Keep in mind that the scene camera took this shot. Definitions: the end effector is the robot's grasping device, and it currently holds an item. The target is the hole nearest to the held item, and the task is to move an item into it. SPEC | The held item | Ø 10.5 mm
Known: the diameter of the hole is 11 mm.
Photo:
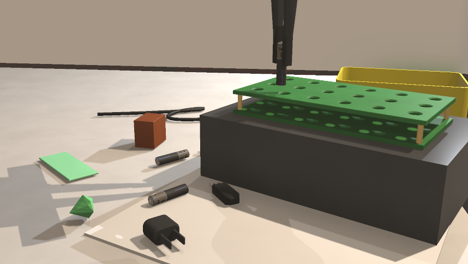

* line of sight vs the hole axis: 77.1°
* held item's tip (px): (281, 84)

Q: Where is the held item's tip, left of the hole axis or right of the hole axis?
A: left

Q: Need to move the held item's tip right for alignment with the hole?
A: yes
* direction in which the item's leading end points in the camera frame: [0.00, 0.96, 0.29]
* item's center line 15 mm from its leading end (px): (281, 70)

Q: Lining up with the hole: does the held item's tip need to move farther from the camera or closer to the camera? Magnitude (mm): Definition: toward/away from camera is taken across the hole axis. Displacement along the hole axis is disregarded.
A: Hard to tell from this view: somewhere between 6.0 mm closer and 14.0 mm farther. A closer look or another angle would help.
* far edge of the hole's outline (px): (284, 92)
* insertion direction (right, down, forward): [0.00, 0.96, 0.28]
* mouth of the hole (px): (284, 93)
